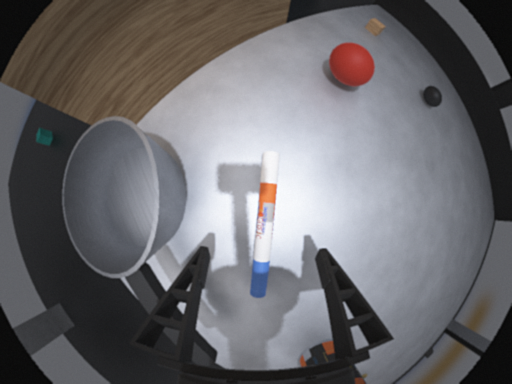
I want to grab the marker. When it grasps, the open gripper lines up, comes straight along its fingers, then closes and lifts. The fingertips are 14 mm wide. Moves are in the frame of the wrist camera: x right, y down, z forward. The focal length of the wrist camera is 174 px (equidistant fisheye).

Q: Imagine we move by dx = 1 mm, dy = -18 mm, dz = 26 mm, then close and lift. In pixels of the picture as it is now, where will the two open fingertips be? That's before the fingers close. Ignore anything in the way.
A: (217, 223) and (309, 225)

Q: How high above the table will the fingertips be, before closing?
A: 11 mm

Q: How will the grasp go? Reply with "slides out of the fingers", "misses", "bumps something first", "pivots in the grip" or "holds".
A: holds

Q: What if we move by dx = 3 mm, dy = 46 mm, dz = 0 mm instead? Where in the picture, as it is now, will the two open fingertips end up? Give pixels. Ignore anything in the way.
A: (217, 299) and (314, 299)

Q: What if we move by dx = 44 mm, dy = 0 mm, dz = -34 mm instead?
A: (269, 272) and (384, 260)

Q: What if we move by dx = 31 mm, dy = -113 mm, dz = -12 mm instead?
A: (248, 102) and (353, 115)

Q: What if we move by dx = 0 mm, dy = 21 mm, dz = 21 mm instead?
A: (216, 265) and (307, 266)

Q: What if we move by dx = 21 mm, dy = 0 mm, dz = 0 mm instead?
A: (235, 253) and (339, 251)
